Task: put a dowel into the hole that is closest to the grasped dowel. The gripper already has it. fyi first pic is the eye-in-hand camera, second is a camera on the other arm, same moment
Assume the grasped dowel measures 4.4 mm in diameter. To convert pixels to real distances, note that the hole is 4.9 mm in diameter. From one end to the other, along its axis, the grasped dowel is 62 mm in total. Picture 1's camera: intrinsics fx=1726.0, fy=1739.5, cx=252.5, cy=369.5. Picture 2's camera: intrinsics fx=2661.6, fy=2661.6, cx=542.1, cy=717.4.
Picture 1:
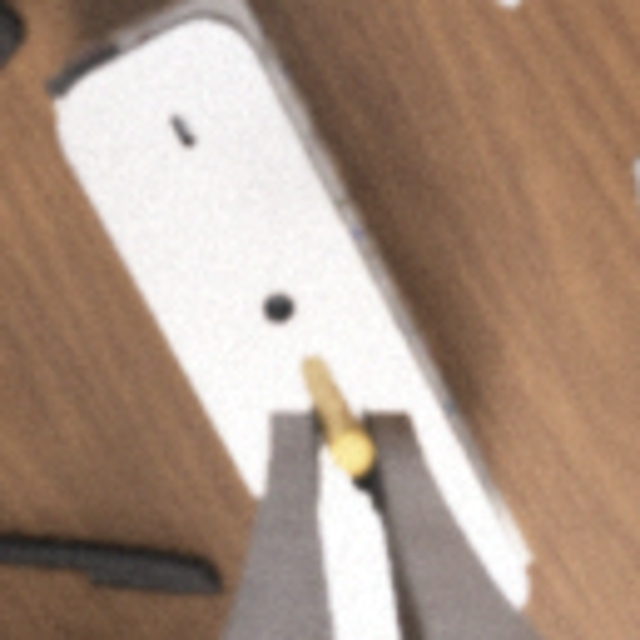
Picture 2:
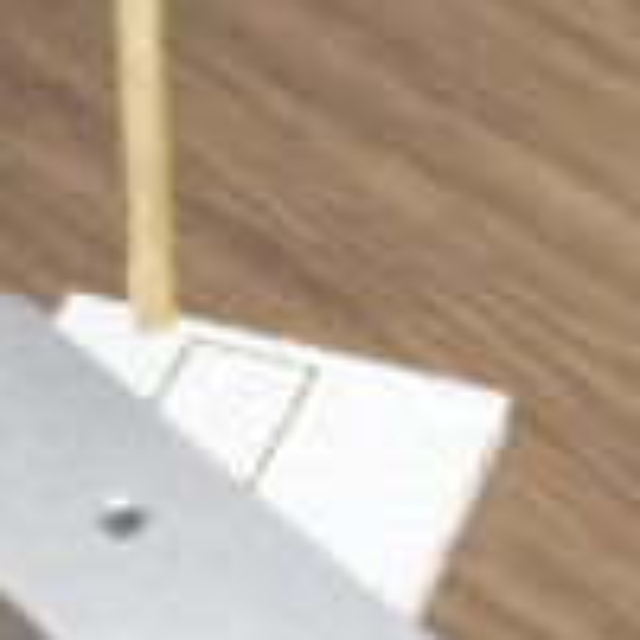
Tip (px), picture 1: (313, 367)
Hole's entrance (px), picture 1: (278, 308)
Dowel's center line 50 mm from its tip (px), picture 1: (342, 433)
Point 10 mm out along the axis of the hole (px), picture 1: (280, 325)
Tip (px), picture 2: (154, 327)
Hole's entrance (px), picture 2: (123, 518)
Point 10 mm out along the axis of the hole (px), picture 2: (118, 447)
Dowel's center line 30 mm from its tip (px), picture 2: (140, 45)
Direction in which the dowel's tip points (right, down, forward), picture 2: [-0.05, 0.77, 0.63]
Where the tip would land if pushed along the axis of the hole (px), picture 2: (164, 523)
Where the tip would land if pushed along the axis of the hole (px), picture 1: (307, 319)
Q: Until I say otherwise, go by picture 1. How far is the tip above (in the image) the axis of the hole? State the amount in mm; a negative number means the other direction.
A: -1.6
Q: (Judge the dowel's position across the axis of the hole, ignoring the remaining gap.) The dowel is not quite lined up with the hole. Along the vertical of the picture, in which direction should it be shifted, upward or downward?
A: Upward
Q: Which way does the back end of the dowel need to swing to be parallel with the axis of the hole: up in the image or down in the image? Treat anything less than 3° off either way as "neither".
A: Down
